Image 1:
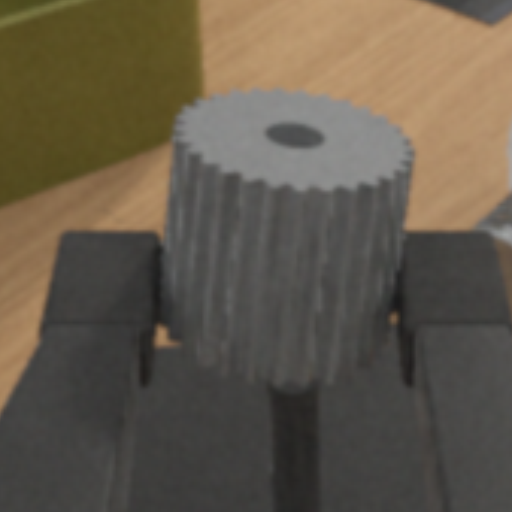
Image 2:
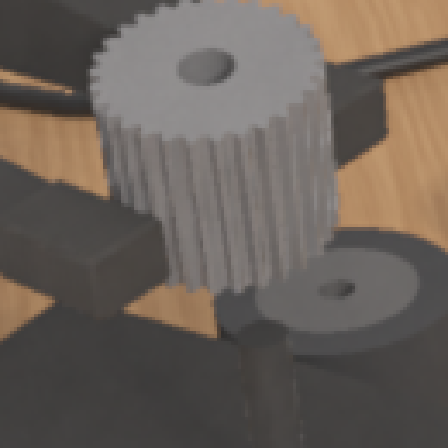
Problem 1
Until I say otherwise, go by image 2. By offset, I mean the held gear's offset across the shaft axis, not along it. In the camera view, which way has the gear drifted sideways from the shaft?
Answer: To the left
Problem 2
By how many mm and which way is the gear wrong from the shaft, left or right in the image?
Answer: 2 mm left
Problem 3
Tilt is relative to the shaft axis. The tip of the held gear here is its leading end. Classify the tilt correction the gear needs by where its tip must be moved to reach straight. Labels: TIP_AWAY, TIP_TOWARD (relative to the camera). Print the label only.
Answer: TIP_TOWARD
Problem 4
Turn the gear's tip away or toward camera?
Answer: toward
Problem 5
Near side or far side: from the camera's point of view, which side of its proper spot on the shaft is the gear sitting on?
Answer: Far side
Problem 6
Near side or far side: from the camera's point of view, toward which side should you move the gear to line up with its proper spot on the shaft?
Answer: Near side
